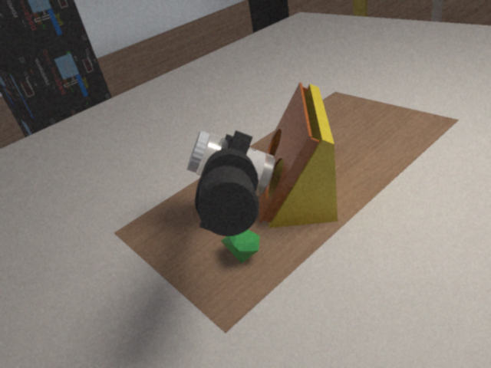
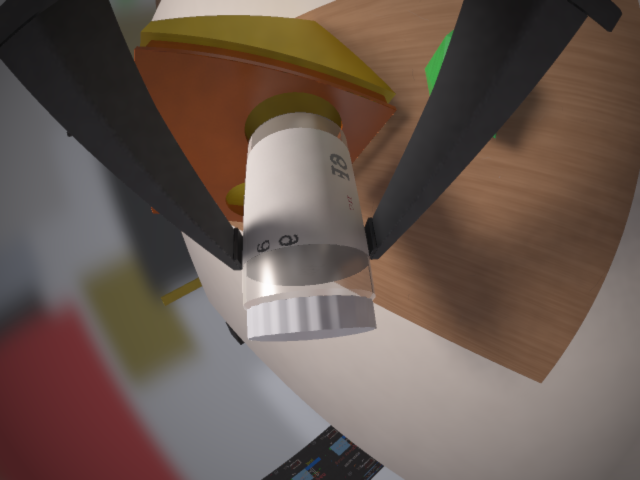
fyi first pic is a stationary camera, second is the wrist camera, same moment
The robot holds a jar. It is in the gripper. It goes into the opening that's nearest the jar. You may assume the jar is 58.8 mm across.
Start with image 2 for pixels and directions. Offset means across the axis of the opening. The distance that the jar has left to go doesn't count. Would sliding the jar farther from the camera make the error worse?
Yes

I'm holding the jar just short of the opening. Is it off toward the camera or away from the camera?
It's off away from the camera.

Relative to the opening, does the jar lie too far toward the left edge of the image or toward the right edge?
It lies too far toward the right edge.

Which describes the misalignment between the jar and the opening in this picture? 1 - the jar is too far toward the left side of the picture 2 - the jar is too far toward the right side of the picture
2

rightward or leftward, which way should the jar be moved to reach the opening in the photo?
leftward
